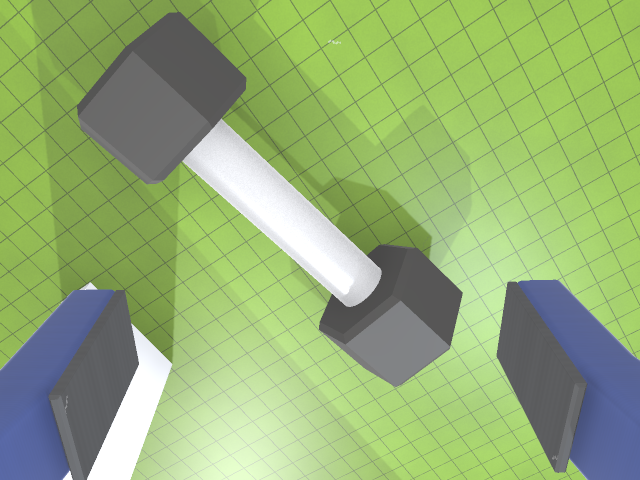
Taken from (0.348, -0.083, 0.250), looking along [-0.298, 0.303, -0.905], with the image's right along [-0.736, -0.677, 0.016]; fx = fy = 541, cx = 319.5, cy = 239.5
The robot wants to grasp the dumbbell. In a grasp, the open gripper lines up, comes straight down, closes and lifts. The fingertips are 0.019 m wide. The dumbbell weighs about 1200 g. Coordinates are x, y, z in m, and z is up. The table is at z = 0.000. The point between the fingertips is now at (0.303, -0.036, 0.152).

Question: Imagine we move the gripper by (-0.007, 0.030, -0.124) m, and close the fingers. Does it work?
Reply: No

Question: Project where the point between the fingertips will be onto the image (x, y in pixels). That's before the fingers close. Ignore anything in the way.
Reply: (279, 215)

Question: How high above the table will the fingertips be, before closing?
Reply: 0.028 m
